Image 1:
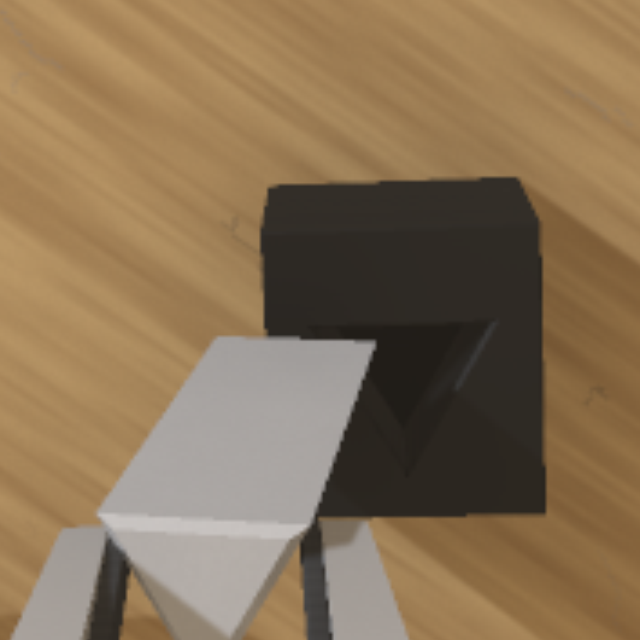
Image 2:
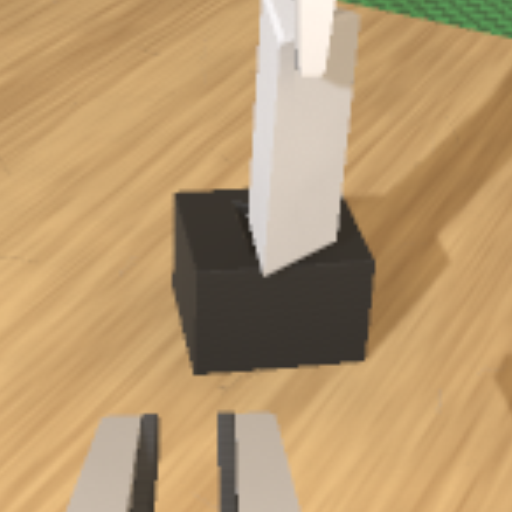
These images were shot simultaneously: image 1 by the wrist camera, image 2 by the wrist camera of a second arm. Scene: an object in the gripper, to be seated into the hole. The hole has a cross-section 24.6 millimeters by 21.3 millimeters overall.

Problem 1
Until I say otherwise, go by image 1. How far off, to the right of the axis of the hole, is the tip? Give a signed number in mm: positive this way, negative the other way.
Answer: -15
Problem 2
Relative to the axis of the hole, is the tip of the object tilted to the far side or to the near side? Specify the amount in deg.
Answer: 0.7° to the far side
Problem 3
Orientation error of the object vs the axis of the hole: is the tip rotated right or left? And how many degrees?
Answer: 7.5° right
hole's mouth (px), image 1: (404, 375)
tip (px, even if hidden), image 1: (298, 380)
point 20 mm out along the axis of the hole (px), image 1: (410, 427)
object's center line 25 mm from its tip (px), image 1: (267, 445)
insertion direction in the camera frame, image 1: [0.07, -0.18, 0.98]
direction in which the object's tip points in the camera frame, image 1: [0.20, -0.17, 0.97]
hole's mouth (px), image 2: (271, 224)
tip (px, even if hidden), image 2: (282, 248)
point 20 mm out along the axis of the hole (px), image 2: (275, 152)
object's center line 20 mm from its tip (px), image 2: (287, 179)
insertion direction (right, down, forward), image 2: [-0.02, 0.91, 0.41]
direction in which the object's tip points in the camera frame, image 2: [-0.03, 0.85, 0.53]
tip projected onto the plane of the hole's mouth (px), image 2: (281, 256)
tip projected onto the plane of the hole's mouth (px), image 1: (298, 375)
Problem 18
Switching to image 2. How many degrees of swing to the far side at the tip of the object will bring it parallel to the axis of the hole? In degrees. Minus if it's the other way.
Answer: -7.5
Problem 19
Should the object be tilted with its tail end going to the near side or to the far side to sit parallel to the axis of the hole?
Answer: far side
